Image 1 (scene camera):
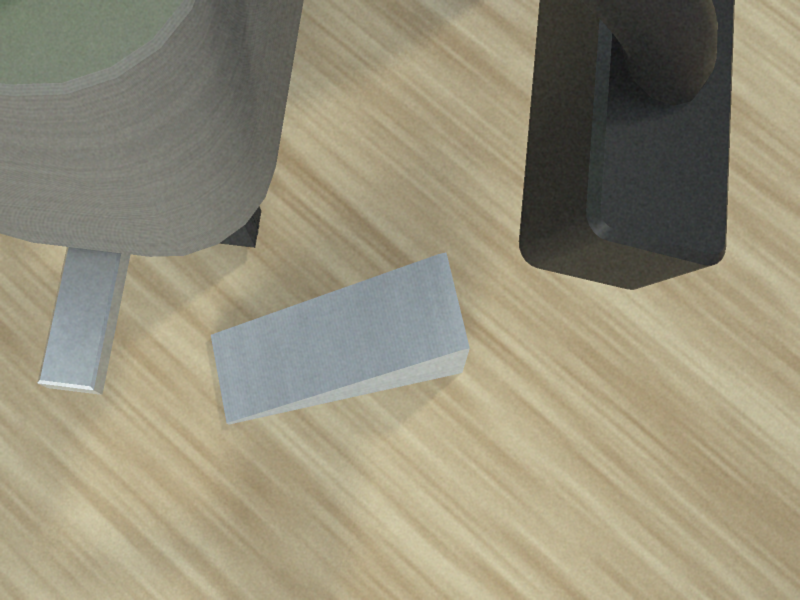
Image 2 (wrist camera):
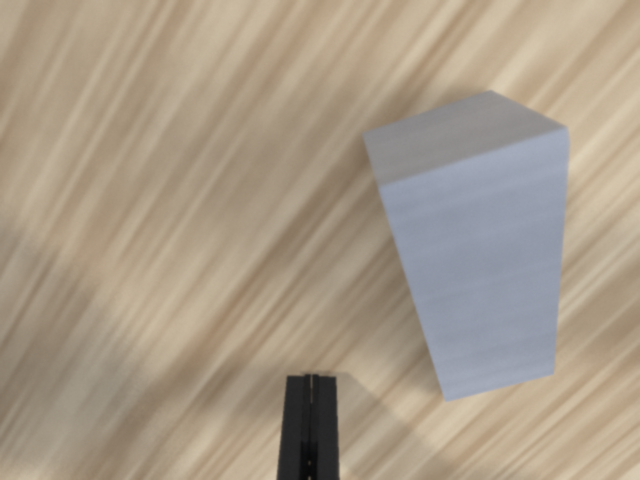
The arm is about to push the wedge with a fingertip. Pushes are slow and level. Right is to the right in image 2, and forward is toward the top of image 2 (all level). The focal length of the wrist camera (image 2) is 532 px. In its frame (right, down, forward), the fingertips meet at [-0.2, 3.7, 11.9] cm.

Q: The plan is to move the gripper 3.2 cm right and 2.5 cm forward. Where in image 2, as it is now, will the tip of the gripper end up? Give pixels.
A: [467, 307]

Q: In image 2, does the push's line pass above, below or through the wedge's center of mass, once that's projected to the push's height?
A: Below it

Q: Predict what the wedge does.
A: It slides, and turns counterclockwise by about 30° (seen from above).
